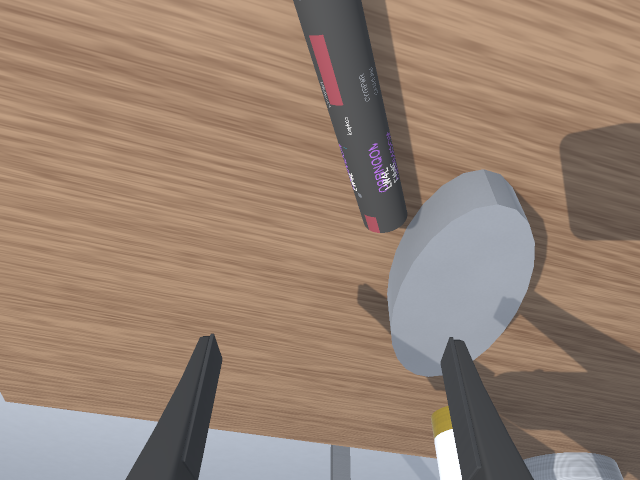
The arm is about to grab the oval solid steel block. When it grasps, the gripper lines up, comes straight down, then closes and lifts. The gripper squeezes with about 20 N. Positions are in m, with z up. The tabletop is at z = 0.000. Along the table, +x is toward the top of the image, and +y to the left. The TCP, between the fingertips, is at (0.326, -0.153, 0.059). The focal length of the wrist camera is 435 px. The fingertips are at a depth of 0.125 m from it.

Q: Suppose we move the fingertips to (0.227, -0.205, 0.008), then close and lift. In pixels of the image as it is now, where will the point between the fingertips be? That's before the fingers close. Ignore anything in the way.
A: (426, 363)

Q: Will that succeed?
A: No.

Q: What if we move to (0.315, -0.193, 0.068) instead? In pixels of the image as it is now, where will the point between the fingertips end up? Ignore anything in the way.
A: (465, 398)

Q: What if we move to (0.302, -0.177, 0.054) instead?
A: (400, 374)
